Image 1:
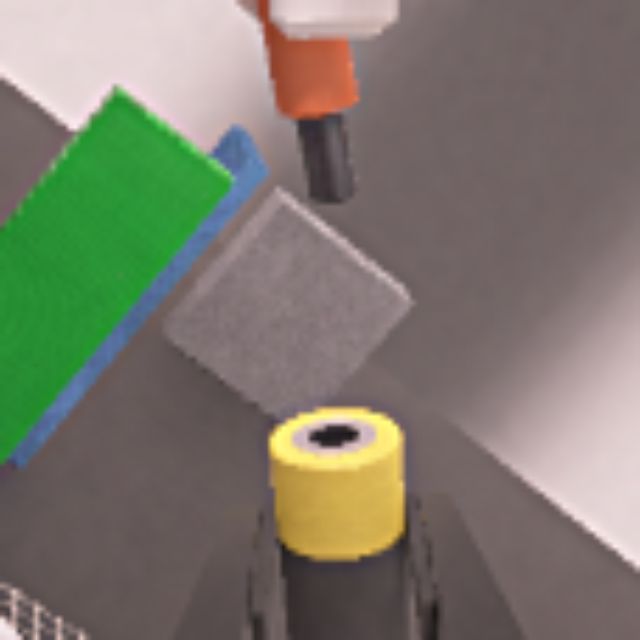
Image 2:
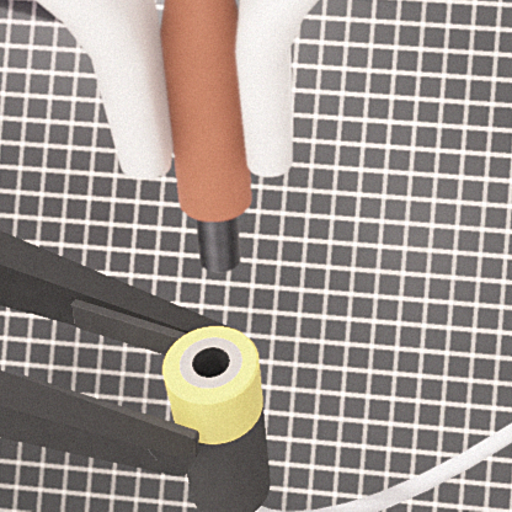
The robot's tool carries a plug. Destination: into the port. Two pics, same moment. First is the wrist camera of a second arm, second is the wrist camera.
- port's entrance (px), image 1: (334, 436)
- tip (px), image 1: (334, 199)
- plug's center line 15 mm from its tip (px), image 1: (311, 70)
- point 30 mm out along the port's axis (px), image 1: (315, 186)
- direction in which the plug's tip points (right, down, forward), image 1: [0.18, 0.91, 0.36]
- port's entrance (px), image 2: (211, 362)
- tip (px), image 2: (220, 263)
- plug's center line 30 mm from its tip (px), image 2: (205, 66)
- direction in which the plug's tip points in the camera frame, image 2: [-0.05, 0.78, 0.62]
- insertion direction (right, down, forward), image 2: [-0.03, 0.72, 0.69]
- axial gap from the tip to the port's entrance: 27.0 mm
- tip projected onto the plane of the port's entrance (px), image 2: (236, 379)
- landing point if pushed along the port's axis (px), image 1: (350, 416)
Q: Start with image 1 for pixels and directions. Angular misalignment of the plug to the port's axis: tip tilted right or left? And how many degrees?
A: right, 6°
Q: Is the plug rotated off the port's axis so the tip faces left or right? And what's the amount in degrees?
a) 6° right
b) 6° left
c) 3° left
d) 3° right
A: a
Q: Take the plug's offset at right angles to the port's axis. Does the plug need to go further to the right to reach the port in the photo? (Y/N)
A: N
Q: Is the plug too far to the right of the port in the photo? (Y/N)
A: Y
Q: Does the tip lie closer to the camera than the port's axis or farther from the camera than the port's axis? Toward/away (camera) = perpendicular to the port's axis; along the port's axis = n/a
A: farther
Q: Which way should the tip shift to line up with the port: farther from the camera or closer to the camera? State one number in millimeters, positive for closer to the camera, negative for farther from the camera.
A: 5.0
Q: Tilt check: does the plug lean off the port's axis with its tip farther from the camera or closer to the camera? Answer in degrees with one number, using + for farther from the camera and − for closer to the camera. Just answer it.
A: 0
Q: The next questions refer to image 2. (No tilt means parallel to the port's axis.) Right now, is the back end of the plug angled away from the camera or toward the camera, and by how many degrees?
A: Away from the camera, 5 degrees
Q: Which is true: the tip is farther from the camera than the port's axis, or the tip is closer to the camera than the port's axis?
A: closer
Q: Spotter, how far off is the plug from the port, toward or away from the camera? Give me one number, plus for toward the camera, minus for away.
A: +4.1 mm
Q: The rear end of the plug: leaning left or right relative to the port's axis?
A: right
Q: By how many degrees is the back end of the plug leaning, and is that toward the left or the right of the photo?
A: 2°, toward the right.
